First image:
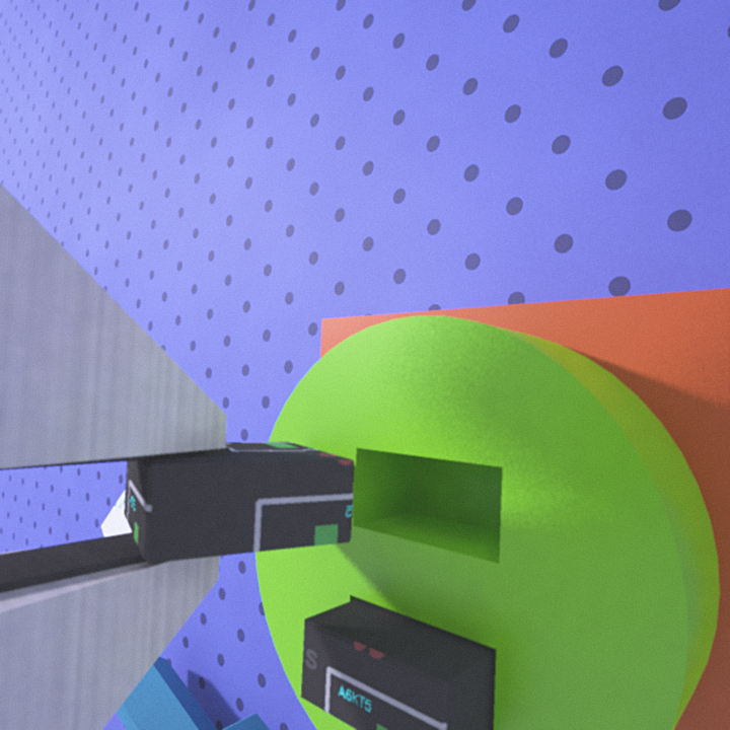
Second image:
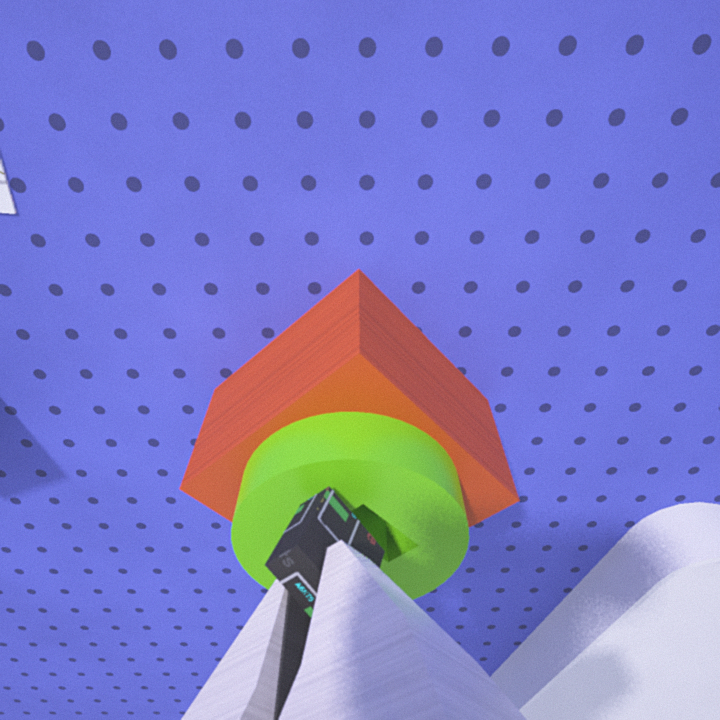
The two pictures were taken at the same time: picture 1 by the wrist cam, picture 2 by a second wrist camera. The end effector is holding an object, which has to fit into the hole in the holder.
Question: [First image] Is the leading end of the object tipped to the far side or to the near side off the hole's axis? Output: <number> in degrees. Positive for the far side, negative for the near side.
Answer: -20
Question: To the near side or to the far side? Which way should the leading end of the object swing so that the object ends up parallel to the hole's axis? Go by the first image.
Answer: far side
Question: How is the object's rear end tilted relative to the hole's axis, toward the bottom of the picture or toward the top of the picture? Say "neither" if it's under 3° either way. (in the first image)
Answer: up
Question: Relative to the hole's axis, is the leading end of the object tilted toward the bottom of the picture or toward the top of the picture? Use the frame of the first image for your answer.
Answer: down
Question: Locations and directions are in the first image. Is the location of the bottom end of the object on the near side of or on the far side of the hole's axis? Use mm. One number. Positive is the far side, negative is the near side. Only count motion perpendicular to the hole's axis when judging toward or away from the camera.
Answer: 11.0
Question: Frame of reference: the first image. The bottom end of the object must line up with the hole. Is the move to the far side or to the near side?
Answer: near side
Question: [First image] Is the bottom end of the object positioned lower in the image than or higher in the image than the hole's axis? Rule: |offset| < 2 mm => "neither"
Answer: higher
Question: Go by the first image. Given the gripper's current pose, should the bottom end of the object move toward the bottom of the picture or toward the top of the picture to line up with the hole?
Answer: down
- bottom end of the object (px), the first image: [318, 485]
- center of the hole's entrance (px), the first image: [420, 499]
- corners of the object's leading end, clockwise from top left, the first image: [291, 441], [356, 459], [352, 542], [288, 505]
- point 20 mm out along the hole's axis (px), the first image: [285, 527]
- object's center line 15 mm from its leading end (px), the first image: [190, 491]
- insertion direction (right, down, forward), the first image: [0.66, 0.06, 0.75]
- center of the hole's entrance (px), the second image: [376, 534]
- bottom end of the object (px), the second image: [342, 526]
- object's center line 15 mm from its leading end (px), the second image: [322, 573]
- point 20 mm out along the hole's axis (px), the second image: [379, 616]
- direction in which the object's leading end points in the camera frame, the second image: [0.24, -0.33, 0.91]
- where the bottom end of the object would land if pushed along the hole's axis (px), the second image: [343, 509]
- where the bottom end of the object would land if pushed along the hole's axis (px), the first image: [345, 481]
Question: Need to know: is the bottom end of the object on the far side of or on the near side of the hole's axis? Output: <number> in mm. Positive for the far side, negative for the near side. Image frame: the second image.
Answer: -8.8
